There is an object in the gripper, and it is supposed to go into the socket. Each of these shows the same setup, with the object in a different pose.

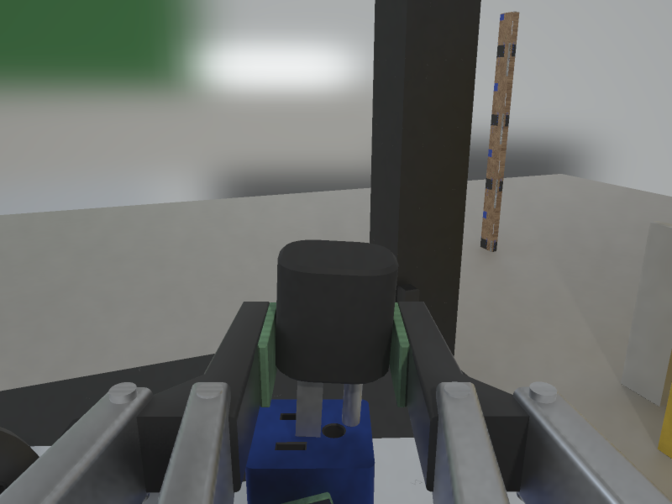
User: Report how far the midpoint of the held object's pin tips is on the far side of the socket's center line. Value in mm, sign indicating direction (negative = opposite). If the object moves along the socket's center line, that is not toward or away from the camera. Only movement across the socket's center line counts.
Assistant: -0.7
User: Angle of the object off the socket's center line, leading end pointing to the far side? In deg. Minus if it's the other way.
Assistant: 0.1
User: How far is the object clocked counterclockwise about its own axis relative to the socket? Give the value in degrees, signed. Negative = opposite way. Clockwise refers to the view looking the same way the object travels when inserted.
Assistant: 0.0

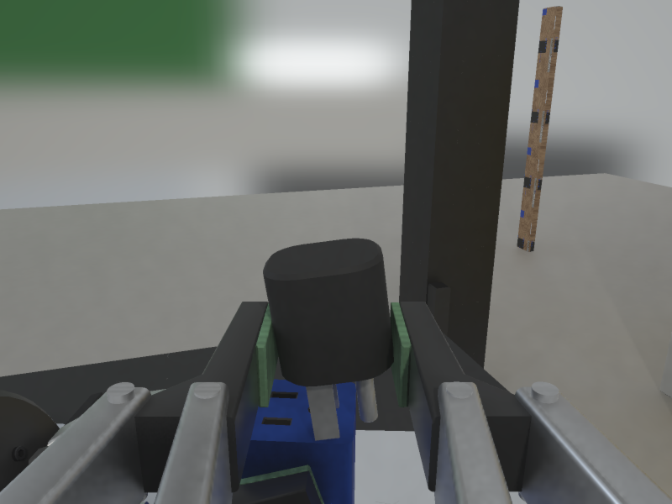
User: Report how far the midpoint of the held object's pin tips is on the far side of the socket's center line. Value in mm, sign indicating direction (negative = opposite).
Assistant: -9.9
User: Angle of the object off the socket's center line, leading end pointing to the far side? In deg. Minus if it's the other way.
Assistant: 0.1
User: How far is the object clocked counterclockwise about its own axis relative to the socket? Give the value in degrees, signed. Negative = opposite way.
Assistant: 4.0

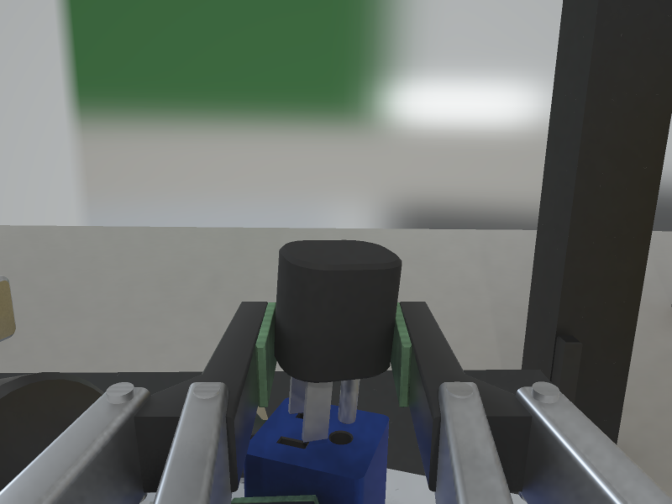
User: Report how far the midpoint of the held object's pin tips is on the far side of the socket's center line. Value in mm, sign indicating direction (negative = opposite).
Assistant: -1.3
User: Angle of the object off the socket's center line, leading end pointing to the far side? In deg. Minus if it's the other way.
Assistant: 0.6
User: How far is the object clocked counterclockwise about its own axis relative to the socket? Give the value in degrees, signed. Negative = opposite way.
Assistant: 38.6

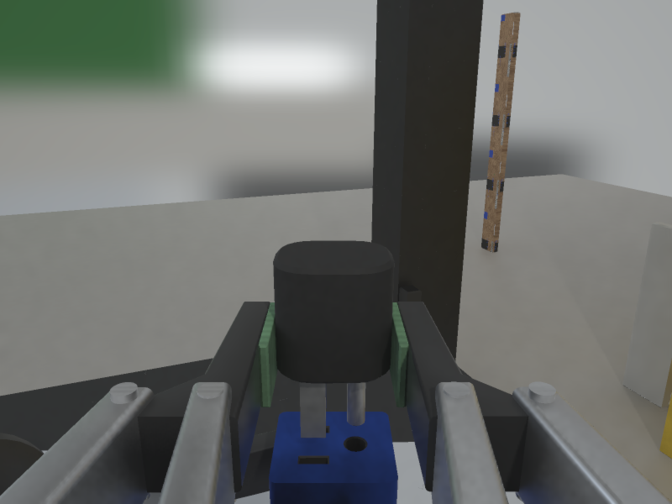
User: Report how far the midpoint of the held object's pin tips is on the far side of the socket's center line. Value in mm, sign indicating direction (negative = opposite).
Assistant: 0.0
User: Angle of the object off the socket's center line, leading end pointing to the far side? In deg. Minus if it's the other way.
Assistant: 0.0
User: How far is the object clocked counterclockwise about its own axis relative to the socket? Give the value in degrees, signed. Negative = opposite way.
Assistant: 0.0

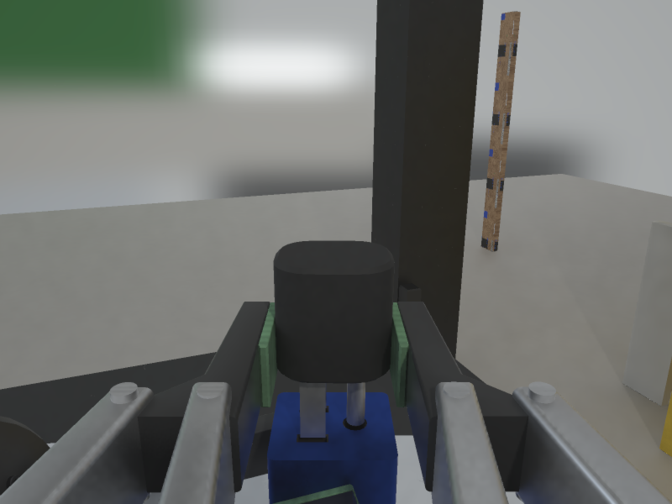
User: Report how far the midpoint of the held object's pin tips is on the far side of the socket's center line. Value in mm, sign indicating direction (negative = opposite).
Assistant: -0.2
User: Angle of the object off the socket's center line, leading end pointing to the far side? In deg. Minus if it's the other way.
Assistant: 0.0
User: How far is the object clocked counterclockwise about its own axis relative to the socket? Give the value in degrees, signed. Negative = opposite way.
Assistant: 0.0

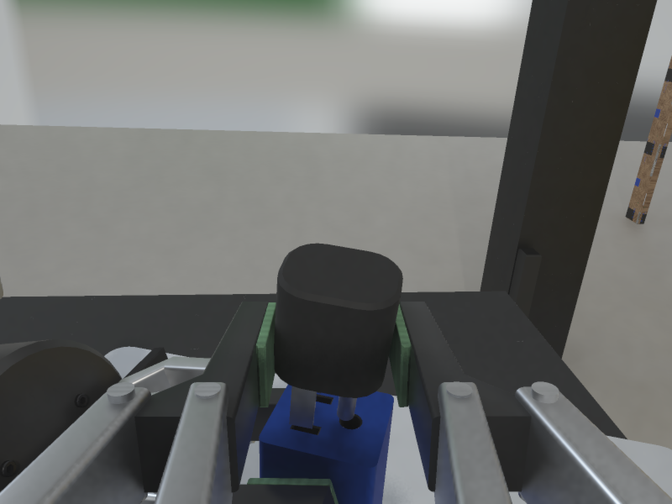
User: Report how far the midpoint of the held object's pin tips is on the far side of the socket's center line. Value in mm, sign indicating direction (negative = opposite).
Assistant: -0.7
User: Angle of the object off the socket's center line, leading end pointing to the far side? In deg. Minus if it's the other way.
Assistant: 7.5
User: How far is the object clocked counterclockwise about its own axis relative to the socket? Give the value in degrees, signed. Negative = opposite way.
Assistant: 6.0

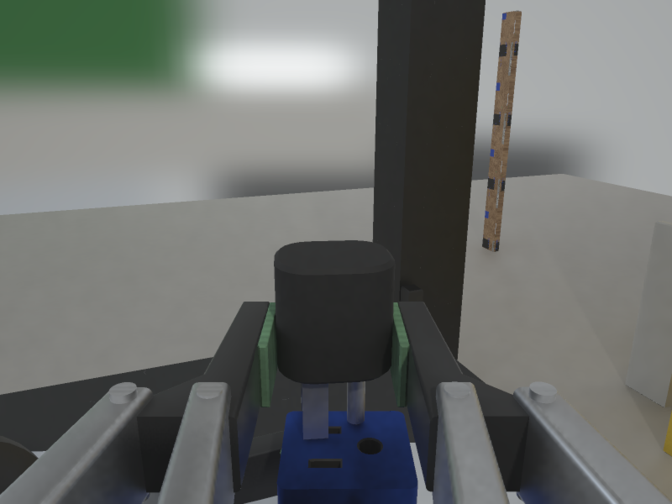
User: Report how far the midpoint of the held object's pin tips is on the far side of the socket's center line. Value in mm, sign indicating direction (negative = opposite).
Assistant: 9.6
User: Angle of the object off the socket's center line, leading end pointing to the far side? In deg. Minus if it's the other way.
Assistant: 0.0
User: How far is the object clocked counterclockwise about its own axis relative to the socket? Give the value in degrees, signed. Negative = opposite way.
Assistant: 5.2

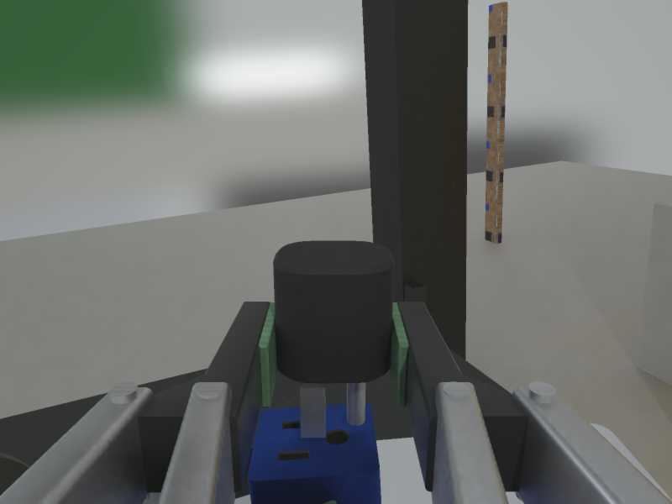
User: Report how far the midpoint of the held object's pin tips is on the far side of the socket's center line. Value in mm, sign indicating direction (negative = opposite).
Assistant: 1.9
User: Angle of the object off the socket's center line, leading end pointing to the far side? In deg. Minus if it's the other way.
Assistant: 0.5
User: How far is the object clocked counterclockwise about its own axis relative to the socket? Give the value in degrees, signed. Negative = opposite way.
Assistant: -0.6
